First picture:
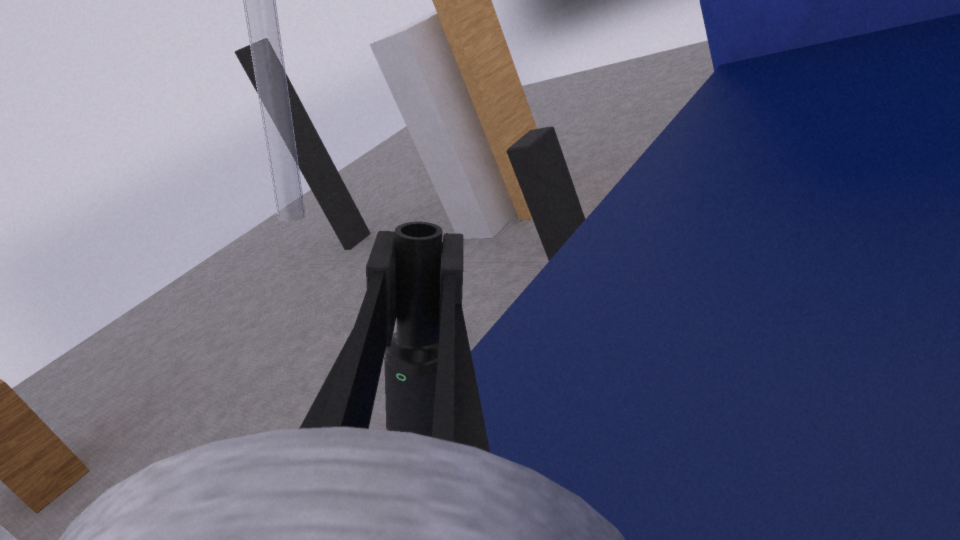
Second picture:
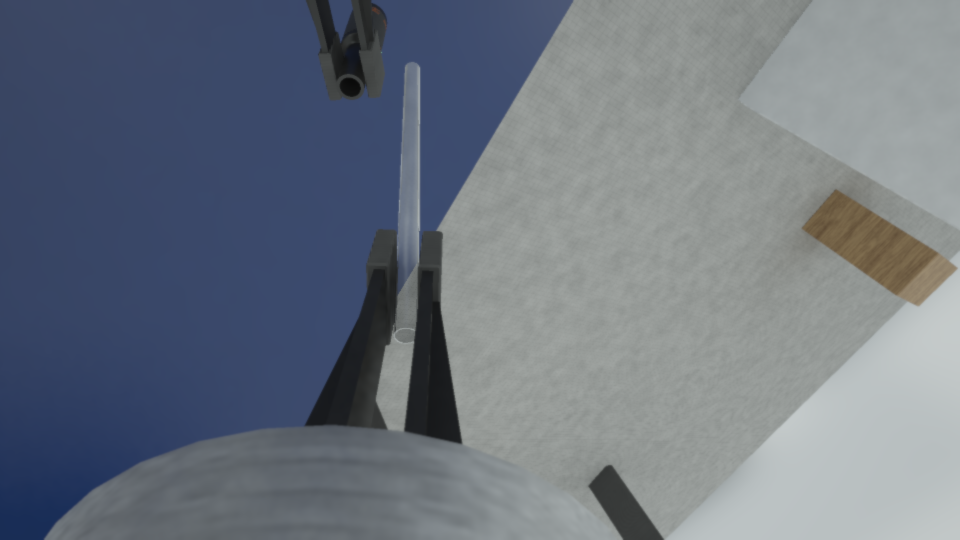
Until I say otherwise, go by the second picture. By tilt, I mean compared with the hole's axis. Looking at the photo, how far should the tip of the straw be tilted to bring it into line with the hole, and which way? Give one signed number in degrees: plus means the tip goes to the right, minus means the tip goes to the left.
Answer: 3°

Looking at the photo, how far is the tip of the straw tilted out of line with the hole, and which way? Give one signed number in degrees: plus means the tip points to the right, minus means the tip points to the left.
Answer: -3°

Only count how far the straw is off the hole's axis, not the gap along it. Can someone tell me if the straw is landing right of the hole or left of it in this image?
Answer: It's landing right of it.

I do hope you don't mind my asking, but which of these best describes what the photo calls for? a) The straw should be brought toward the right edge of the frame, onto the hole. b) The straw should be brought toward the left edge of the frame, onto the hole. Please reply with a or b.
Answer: b

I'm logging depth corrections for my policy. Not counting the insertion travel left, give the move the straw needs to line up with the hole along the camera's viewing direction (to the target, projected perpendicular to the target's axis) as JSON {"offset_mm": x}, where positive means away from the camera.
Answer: {"offset_mm": 19}

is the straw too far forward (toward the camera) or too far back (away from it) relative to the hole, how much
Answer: too far forward, 19 mm
